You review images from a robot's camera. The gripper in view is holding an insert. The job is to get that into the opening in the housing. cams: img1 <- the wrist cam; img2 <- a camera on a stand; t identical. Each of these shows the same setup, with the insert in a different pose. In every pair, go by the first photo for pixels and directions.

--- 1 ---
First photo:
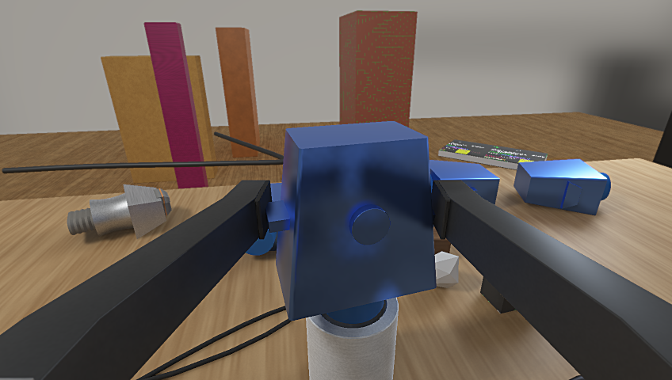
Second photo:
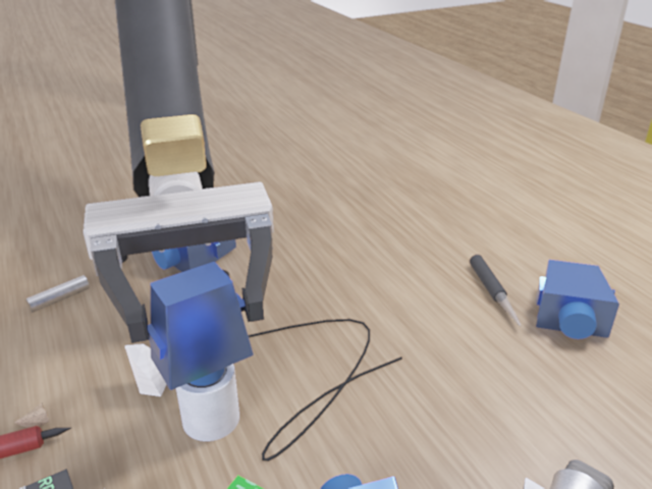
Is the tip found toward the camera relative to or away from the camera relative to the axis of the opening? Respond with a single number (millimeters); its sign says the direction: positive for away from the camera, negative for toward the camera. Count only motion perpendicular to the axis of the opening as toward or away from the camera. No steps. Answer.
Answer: 0.0

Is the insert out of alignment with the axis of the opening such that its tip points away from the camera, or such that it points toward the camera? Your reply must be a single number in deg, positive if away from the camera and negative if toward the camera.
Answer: 0

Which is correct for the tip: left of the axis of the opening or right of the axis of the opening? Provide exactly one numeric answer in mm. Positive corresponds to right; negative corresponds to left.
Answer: 0.0

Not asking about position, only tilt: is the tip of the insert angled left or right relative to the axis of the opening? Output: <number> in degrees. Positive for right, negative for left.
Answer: 0
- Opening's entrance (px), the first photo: [351, 301]

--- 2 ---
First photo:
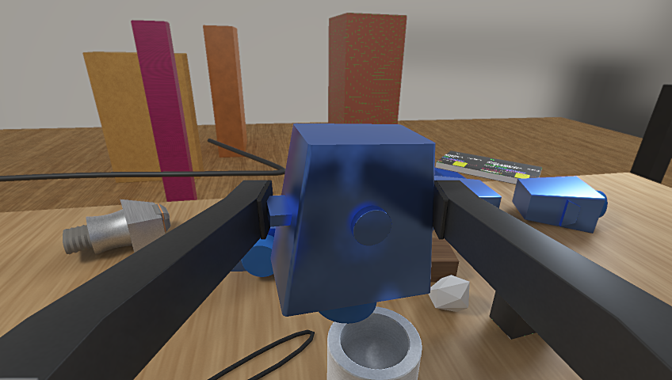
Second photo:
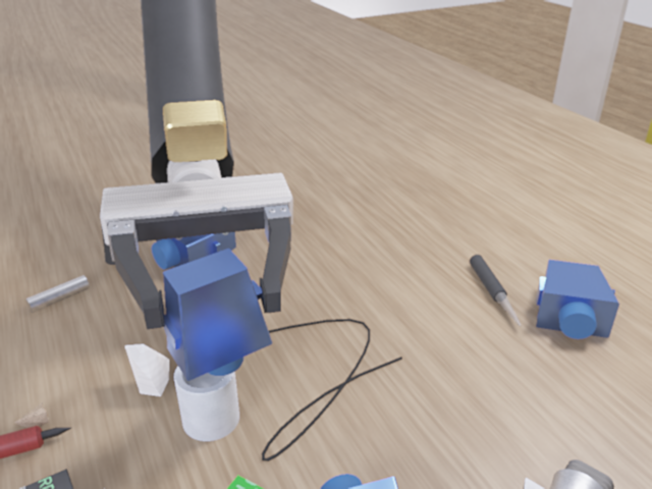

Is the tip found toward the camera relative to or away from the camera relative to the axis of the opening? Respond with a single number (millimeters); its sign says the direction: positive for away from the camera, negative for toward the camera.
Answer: 6.4

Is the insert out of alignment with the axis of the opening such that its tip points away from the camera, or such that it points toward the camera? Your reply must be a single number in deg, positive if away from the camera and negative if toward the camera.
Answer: 0

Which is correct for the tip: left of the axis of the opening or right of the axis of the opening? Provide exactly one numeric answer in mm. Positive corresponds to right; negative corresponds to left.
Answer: -13.2

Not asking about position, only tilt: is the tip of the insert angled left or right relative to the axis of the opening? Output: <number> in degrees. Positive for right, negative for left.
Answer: -3
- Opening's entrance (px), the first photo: [374, 338]

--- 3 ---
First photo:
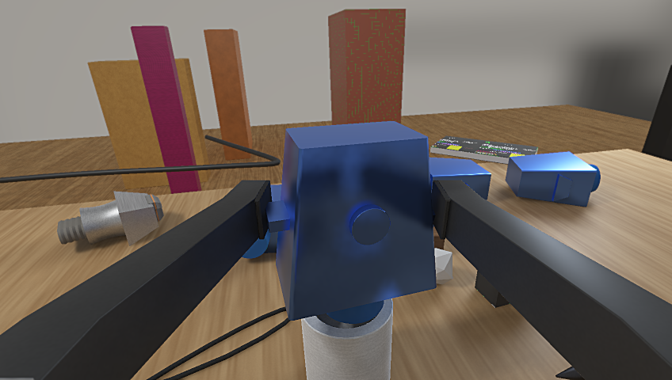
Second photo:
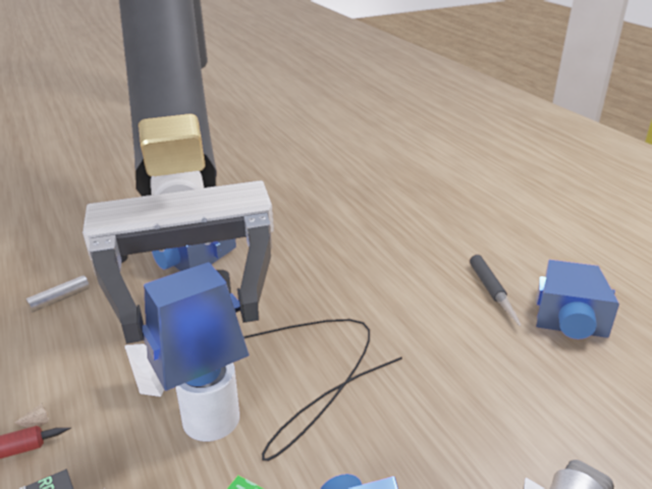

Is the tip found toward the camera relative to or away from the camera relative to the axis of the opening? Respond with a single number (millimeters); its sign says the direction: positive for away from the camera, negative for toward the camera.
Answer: -0.1

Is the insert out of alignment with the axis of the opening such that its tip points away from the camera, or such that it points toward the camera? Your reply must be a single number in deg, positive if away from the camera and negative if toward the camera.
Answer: 0

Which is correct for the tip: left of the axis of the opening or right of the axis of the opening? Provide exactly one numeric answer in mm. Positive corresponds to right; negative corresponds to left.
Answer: 2.2

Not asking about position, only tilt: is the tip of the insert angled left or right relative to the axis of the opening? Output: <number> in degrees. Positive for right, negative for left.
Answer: -1
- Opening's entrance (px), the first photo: [346, 301]
